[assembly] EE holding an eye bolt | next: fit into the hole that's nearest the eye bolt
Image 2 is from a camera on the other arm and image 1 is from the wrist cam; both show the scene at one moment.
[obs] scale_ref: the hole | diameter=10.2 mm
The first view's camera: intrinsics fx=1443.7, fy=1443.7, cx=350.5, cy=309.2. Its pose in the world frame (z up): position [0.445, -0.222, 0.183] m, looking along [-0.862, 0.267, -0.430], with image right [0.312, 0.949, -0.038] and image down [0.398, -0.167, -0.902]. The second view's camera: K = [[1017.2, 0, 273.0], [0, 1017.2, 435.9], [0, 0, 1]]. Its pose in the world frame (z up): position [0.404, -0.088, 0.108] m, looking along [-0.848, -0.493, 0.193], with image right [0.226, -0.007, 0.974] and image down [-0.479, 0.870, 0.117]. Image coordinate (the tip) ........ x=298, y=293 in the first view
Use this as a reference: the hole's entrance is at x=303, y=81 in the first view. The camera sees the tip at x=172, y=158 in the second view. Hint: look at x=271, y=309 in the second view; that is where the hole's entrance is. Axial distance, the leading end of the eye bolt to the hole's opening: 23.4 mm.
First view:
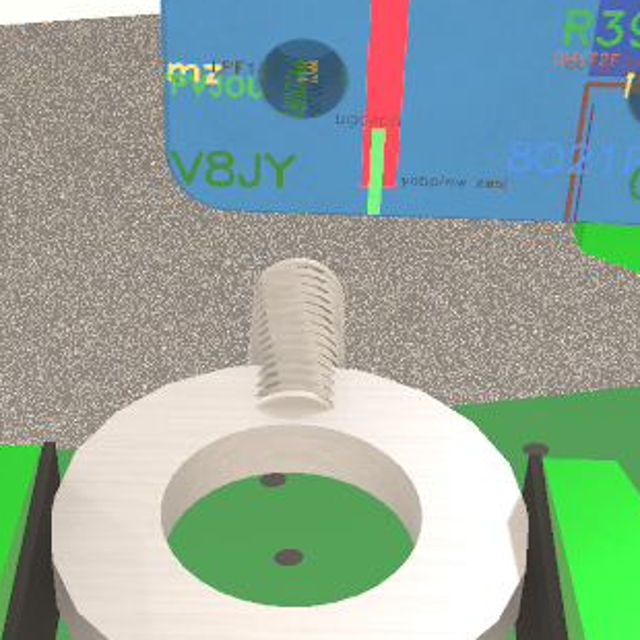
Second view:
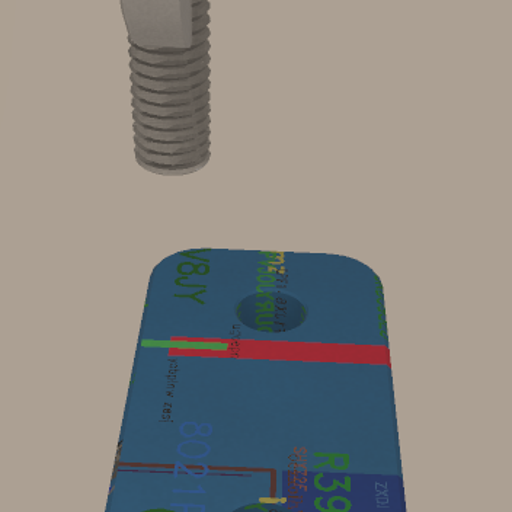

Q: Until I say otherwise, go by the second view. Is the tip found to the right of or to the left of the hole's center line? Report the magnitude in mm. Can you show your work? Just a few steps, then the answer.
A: Tip at x=172, y=158, hole at x=271, y=309
Gap along the axis ≈ 23.4 mm
Pushed straight in, it lands at x=177, y=306
Its miss has a component of 94.2 px to the left
Scale that way ≈ 6.88 px/mm
Offset = 94.2 / 6.88 = 13.7 mm
Answer: left, 13.7 mm

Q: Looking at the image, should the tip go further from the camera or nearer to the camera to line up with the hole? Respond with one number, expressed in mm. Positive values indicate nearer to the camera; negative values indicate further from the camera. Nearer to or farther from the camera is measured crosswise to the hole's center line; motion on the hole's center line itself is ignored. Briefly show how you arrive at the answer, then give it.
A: The second view: tip at x=172, y=158, hole at x=271, y=309
The first view: tip at x=298, y=293, hole at x=303, y=81
Let g be the gap along the axis, d the offset away from the second view's camera, and s the offset to the right in the second view
s ≈ -13.7 mm
In the second view it looks 18.9 mm out along the axis: 0.81 g + 0.58 d + 0.03 s = 18.9
In the first view it looks 0.2 mm across the axis (right is positive): -1.0 d - 0.05 s = 0.2
Solving: g = 23.5 mm, d = 0.5 mm
Answer: 0.5

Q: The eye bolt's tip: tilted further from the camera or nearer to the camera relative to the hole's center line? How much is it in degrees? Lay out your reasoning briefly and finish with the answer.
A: Tip at x=172, y=158
10 mm back along its center line: x=170, y=83
If it were straight, that would be at x=170, y=83
The difference has a component of 0.0 px further from the camera
At about 3.48 px/mm, that's 0.0 / 3.48 = 0.0 mm
Its tail end leans asin(0.0 / 10) = 0° that way
Answer: 0°
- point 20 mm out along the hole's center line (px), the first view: x=300, y=168
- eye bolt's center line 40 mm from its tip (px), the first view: x=290, y=559
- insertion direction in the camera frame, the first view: [-0.01, -0.58, 0.81]
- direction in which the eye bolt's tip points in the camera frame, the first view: [-0.01, -0.58, 0.81]
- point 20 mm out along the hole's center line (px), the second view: x=277, y=186
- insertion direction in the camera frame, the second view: [-0.04, 0.73, 0.68]
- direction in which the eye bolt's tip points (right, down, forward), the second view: [-0.04, 0.73, 0.68]
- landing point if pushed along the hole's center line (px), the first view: x=301, y=182
